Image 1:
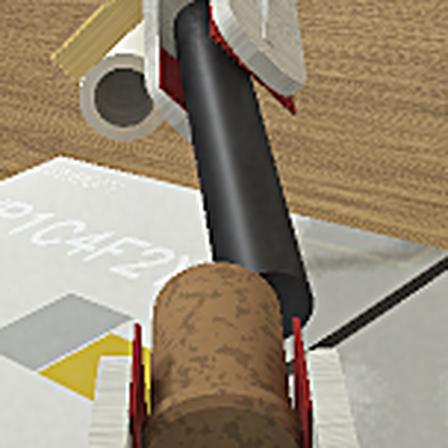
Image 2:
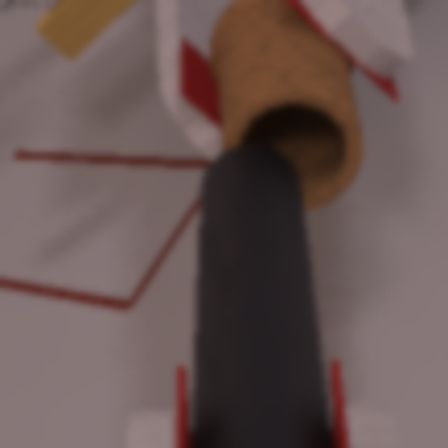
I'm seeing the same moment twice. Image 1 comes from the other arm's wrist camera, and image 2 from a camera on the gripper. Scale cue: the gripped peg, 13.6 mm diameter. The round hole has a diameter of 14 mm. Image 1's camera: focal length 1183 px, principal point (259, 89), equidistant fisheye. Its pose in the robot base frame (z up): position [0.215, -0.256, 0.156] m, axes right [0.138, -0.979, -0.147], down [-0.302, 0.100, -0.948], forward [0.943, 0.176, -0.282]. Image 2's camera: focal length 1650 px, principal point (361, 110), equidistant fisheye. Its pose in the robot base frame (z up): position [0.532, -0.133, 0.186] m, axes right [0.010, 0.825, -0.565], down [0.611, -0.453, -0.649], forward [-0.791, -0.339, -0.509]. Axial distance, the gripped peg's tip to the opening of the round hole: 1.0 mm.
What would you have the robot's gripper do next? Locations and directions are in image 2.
Swing the gripped peg's tail end 8° further from the camera, pivoting on its tip. Move the gripped peg 5.9 mm to the right and 4.8 mm nearer to the camera. Then slide it straight in.
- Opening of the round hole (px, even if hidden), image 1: (216, 315)
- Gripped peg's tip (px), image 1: (268, 308)
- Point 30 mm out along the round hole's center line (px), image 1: (212, 215)
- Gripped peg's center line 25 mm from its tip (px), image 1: (246, 211)
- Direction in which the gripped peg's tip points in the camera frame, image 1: [0.14, 0.48, -0.87]
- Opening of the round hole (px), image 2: (293, 152)
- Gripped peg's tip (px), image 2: (251, 191)
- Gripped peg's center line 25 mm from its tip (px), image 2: (254, 268)
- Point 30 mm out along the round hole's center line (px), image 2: (306, 273)
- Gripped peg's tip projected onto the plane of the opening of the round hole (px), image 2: (251, 188)
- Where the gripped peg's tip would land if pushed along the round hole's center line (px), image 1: (268, 312)
